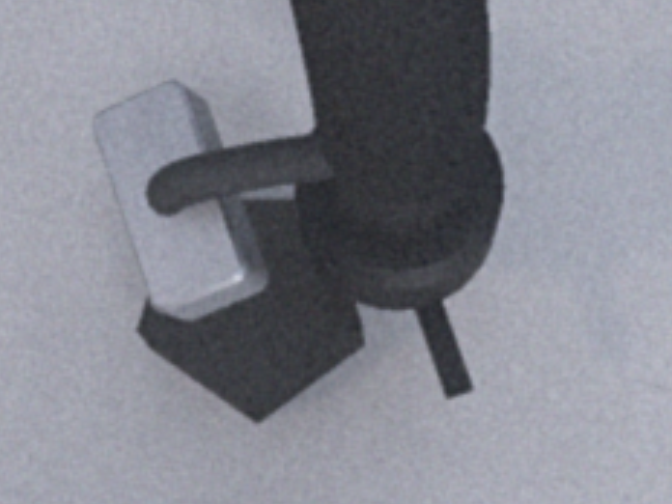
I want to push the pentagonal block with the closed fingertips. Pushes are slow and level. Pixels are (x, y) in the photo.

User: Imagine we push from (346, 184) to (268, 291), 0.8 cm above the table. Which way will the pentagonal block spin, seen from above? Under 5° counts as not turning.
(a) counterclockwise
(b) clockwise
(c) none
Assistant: c
